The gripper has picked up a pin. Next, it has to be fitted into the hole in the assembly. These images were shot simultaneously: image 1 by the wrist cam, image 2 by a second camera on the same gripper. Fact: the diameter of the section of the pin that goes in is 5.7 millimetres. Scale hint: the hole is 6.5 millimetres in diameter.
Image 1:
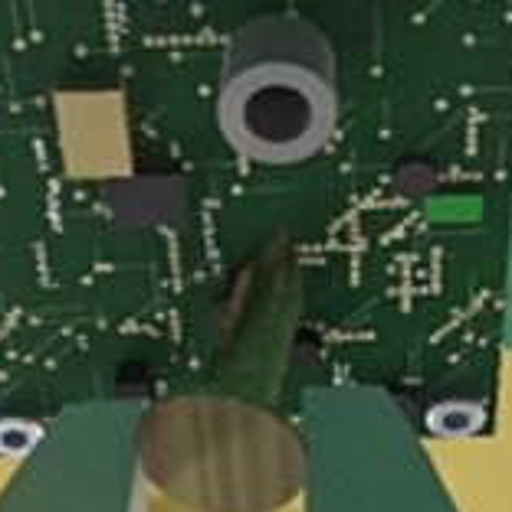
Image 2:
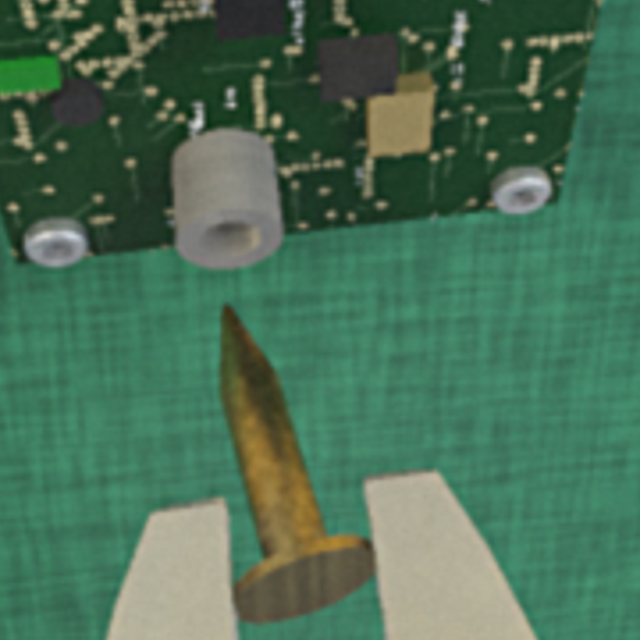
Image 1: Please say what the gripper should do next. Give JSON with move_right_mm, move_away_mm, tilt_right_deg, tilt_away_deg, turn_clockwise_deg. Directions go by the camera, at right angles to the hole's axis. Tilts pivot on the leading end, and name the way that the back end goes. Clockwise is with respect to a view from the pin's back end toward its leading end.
{"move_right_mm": -1.2, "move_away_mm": -5.3, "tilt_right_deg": 10, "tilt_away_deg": -1, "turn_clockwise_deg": 0}
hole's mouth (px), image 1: (277, 114)
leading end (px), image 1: (288, 228)
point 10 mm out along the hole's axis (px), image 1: (275, 174)
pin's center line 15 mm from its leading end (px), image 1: (253, 344)
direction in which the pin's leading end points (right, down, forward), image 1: [0.12, -0.56, 0.82]
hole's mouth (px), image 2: (229, 239)
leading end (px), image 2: (225, 306)
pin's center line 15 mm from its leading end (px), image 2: (268, 452)
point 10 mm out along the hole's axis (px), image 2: (237, 326)
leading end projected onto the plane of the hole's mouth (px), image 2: (218, 211)
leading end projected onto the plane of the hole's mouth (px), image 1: (289, 161)
